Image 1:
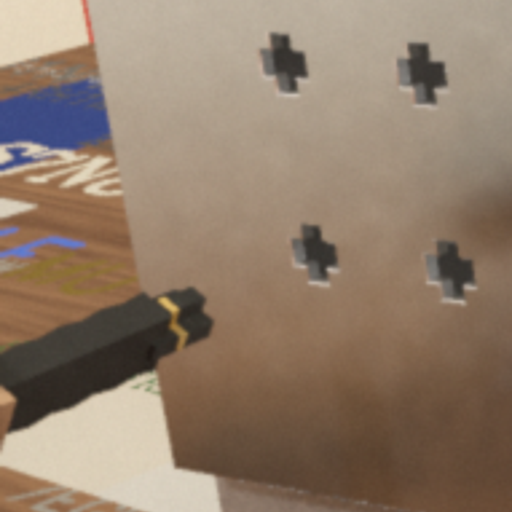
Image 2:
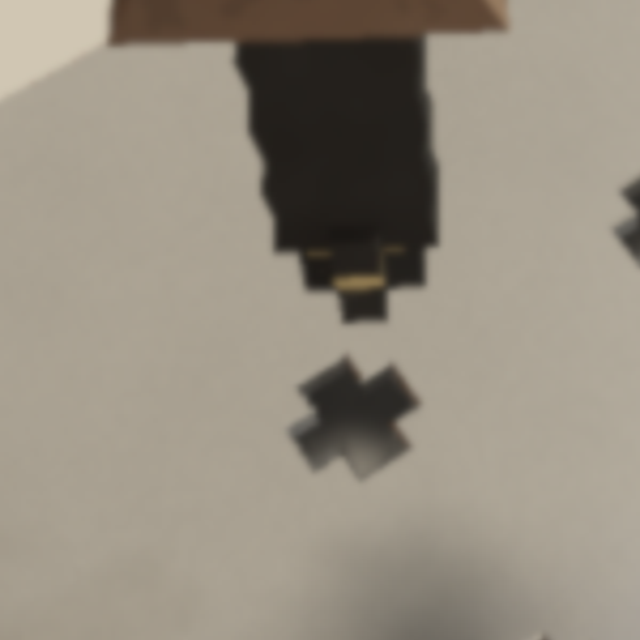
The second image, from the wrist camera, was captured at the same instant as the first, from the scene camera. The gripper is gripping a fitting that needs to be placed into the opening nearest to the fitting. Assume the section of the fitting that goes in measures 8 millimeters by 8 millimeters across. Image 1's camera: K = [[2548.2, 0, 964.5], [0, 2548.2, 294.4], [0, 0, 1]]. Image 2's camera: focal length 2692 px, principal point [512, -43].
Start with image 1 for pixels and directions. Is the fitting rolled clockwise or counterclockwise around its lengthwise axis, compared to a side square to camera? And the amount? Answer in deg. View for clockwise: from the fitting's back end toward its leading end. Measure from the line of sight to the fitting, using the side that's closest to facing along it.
35° counterclockwise
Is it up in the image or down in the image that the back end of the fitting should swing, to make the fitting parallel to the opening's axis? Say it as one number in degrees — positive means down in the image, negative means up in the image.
0
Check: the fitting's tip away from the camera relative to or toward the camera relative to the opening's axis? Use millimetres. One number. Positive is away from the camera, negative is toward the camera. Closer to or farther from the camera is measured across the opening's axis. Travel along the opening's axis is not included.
-4
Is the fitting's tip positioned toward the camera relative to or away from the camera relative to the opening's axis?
Toward
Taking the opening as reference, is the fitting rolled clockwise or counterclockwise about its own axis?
Clockwise
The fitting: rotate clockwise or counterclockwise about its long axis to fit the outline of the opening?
Counterclockwise
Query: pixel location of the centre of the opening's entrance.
[313, 254]
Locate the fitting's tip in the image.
[193, 312]
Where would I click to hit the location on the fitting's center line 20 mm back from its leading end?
[86, 358]
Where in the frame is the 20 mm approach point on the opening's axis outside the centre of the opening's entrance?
[219, 295]
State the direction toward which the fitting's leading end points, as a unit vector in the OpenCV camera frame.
[0.49, -0.31, 0.81]
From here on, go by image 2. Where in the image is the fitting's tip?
[366, 271]
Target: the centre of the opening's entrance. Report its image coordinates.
[352, 415]
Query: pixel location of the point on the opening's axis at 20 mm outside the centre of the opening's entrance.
[331, 294]
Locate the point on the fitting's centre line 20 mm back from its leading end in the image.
[343, 116]
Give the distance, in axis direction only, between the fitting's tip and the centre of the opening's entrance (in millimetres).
29
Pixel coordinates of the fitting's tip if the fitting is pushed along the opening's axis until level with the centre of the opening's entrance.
[392, 451]
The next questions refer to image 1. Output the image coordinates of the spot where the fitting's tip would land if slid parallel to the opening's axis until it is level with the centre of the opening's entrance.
[333, 251]
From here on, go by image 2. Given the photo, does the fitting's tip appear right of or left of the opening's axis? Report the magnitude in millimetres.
3 mm right
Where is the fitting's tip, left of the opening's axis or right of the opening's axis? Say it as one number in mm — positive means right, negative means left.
3
